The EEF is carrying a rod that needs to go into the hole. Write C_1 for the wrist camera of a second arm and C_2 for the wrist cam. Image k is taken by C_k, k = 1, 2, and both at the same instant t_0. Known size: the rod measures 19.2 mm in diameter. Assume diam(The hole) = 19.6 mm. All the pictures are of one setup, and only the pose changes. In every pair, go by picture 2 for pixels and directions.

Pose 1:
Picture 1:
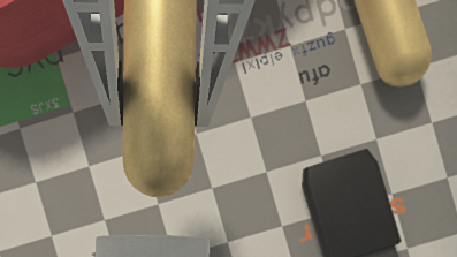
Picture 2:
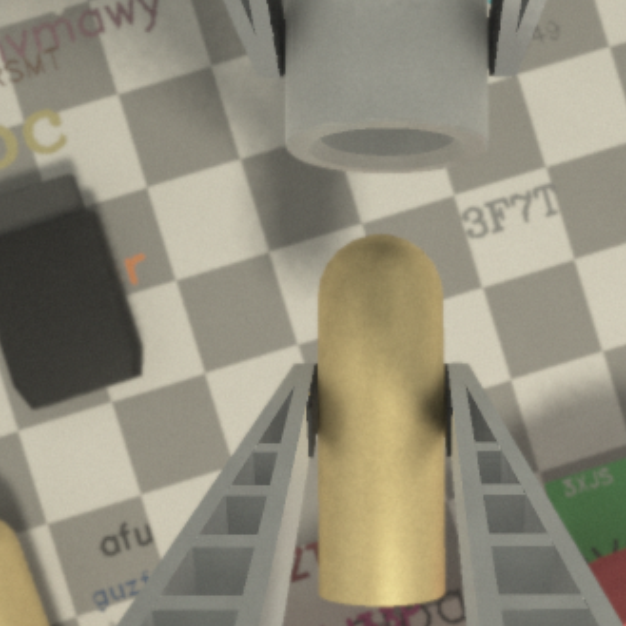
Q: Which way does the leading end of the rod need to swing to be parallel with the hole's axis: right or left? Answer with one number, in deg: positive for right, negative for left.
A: 0
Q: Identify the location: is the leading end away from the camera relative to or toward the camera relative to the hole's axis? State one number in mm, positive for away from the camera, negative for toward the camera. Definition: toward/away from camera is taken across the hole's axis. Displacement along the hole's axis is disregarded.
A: 6.1
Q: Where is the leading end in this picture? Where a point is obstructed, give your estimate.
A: [380, 236]
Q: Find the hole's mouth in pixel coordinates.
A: [387, 150]

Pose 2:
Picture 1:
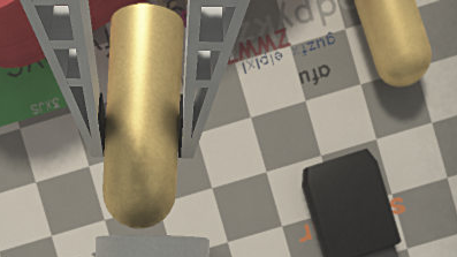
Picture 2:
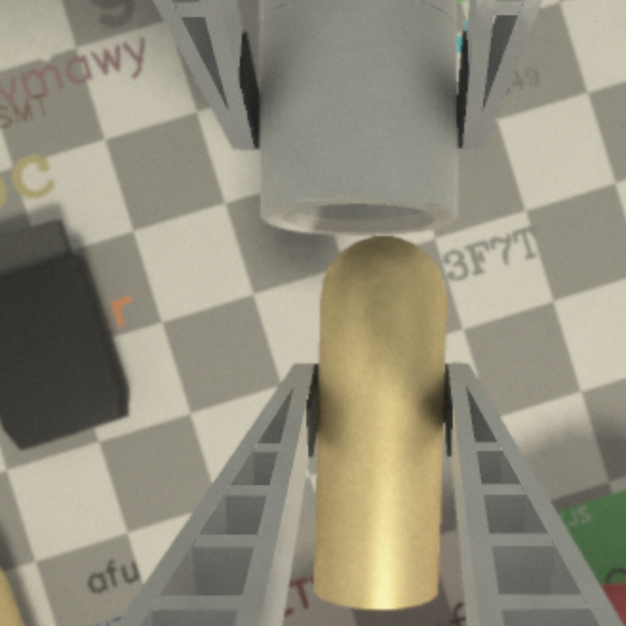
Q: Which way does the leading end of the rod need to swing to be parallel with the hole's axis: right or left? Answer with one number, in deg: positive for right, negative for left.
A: -2
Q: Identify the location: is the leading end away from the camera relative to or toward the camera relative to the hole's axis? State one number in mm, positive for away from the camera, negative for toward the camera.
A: -0.1
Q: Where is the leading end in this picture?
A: [385, 236]
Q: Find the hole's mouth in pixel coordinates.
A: [359, 219]

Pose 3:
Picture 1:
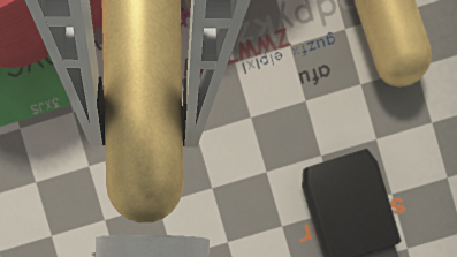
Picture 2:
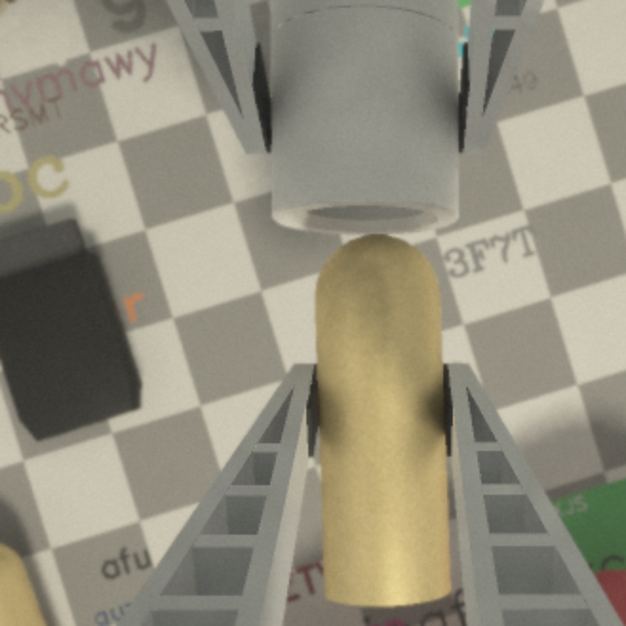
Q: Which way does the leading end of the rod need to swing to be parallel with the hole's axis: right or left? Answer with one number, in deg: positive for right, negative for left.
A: 2
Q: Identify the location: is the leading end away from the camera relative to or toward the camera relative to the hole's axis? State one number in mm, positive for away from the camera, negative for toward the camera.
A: -5.8
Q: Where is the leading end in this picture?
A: [375, 236]
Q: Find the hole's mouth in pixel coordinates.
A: [365, 219]

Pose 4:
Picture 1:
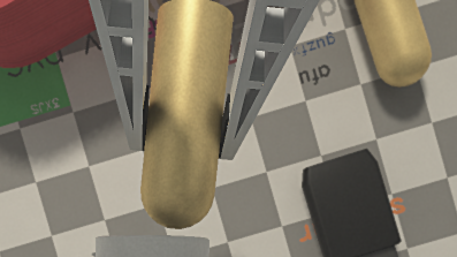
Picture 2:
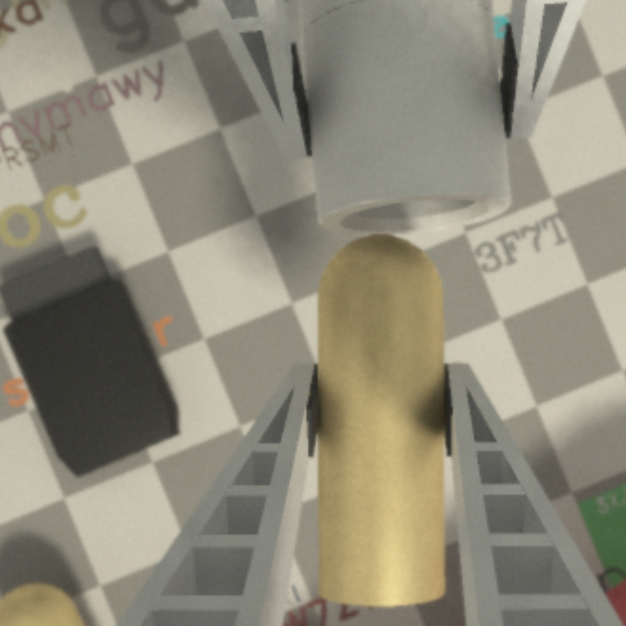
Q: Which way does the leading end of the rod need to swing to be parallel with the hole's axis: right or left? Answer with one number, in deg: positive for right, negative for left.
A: -5
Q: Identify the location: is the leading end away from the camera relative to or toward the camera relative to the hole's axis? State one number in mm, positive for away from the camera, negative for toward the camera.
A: -0.5
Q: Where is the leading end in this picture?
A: [380, 236]
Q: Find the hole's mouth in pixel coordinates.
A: [414, 216]
